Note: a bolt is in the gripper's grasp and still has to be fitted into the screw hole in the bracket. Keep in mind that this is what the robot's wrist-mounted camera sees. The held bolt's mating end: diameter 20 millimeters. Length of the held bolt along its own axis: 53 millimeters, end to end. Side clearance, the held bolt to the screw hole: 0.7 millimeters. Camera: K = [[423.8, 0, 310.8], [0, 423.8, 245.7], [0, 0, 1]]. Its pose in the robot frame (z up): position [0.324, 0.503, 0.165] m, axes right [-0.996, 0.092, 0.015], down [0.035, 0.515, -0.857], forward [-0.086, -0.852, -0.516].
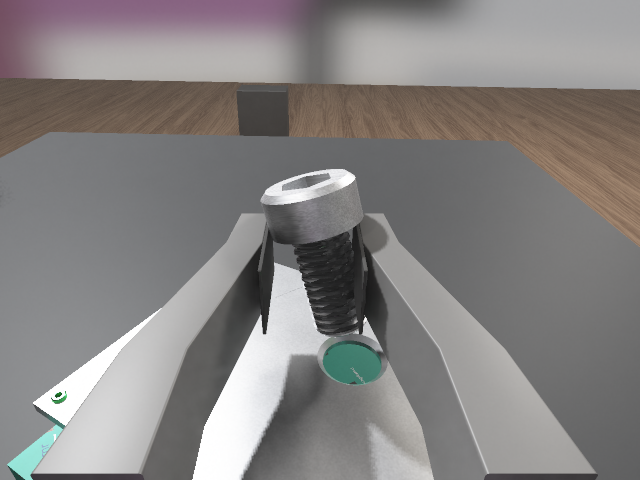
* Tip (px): [341, 322]
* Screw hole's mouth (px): [352, 357]
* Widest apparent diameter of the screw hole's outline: 59 px
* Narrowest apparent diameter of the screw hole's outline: 43 px
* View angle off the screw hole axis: 45°
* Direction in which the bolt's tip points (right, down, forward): [0.24, 0.91, 0.34]
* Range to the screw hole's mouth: 16.0 cm
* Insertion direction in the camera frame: [-0.01, 0.86, 0.52]
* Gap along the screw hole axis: 11.7 mm
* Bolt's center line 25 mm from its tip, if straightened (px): [345, 264]
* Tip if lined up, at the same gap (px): [354, 333]
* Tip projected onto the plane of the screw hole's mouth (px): [340, 346]
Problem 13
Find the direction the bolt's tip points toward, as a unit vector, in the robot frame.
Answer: [-0.24, 0.20, -0.95]
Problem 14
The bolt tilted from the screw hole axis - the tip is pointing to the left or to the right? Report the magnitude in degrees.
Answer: 16° right
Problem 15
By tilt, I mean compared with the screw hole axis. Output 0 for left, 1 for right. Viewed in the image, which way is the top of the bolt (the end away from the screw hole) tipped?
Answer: 0
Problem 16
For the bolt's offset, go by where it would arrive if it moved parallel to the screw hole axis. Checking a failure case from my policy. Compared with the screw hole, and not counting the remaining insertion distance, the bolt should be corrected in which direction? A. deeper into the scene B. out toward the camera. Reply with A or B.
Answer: B
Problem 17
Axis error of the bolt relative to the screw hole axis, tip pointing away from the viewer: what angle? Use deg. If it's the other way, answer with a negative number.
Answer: -8
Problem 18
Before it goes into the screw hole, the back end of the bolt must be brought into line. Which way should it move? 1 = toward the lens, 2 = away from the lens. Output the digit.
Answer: 1
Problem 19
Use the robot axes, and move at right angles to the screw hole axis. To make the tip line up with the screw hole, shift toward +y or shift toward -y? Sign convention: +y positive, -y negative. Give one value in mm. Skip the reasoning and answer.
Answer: 5.9
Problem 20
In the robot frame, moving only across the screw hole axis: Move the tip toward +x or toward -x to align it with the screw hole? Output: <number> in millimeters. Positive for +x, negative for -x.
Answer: -3.6
